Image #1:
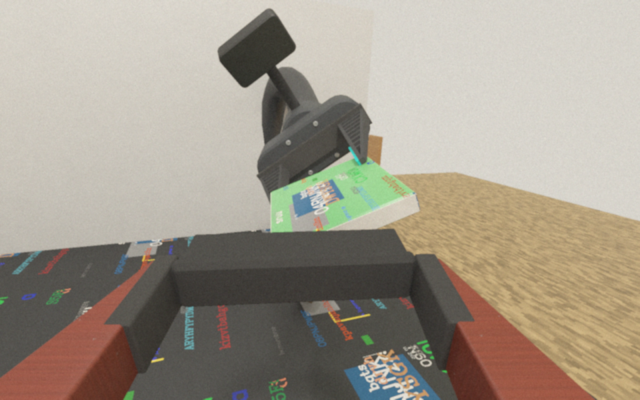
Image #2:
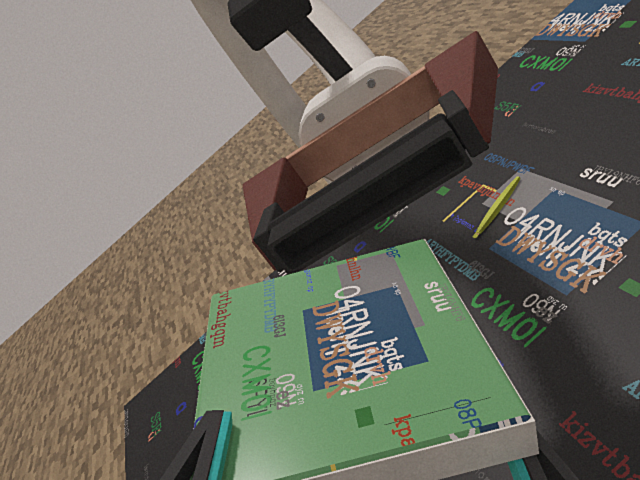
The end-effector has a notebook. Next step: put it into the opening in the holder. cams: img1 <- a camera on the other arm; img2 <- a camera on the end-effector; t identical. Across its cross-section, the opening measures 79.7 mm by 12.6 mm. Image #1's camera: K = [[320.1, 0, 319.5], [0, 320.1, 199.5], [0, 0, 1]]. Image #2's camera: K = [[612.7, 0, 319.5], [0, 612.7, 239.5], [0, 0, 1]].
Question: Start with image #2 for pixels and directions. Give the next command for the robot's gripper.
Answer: Swing the notebook's back end 6° left, pivoting on its leading end. Roll it 20° counterclockwise, as seen from its back end. Move the notebook 18.2 mm right and 17.9 mm to the near side. Then slide it straight in.
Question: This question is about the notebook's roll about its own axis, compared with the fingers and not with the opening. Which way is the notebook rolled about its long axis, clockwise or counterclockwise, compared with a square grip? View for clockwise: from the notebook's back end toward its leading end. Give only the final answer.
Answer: counterclockwise
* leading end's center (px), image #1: (346, 231)
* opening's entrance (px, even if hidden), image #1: (297, 248)
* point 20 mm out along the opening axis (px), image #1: (297, 225)
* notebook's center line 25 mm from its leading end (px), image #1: (337, 213)
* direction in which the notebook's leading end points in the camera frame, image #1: [0.14, 0.34, -0.93]
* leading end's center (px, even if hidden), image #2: (321, 279)
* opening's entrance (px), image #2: (366, 207)
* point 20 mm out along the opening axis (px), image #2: (369, 227)
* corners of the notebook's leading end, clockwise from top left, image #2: (212, 295), (423, 239), (428, 263), (220, 317)
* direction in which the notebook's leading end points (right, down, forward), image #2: [-0.09, -0.41, 0.91]
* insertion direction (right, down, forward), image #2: [0.01, -0.40, 0.92]
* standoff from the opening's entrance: 23.1 mm
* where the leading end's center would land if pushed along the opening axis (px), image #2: (321, 252)
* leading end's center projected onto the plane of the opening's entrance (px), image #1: (354, 258)
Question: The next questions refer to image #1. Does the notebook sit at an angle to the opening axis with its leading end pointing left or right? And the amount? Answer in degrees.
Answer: 5° right
